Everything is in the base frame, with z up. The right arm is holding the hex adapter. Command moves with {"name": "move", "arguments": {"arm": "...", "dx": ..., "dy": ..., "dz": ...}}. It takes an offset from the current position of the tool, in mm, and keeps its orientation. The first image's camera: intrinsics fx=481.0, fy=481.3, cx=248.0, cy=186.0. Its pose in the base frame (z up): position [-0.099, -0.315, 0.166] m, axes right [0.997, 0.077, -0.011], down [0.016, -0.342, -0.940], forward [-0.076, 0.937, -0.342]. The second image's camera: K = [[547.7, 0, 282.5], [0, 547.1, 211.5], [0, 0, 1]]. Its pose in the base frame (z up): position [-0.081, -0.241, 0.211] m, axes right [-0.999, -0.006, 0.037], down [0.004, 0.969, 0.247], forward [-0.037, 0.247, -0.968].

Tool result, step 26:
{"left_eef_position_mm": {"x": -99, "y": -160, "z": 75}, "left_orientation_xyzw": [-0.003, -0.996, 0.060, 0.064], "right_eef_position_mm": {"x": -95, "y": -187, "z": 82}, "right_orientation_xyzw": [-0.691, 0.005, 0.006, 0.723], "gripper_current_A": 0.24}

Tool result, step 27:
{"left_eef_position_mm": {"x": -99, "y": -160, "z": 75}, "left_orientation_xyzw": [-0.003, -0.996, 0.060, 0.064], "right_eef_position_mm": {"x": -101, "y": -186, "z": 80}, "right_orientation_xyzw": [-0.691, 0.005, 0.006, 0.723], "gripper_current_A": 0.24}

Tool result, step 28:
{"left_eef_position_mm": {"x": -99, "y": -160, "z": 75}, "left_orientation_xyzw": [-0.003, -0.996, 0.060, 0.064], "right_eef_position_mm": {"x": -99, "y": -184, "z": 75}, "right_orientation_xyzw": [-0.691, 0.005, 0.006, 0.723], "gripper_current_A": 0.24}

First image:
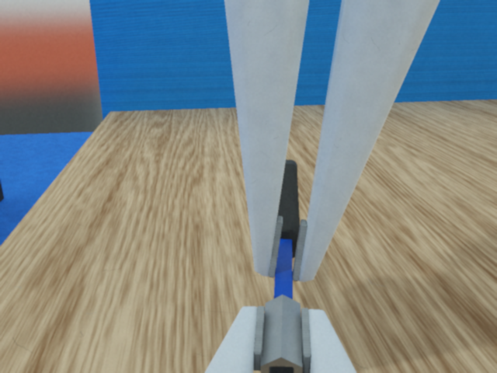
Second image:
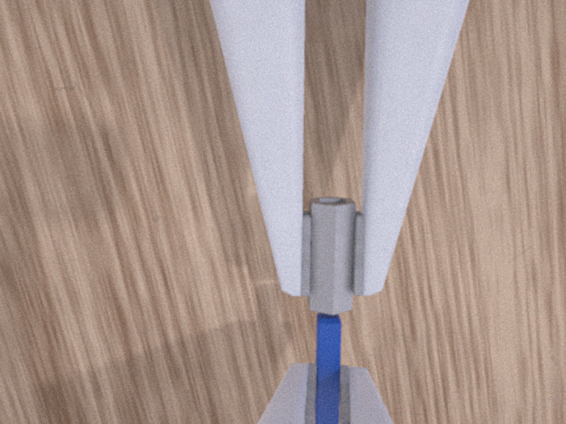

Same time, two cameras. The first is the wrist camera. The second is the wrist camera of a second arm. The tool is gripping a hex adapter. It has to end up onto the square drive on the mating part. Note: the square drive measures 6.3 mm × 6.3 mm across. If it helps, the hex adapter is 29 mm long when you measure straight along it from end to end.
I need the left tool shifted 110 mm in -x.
{"name": "move", "arguments": {"arm": "left", "dx": -110, "dy": 0, "dz": 0}}

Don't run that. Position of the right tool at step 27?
{"x": -101, "y": -186, "z": 80}

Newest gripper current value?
0.24 A

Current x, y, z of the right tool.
{"x": -99, "y": -184, "z": 75}
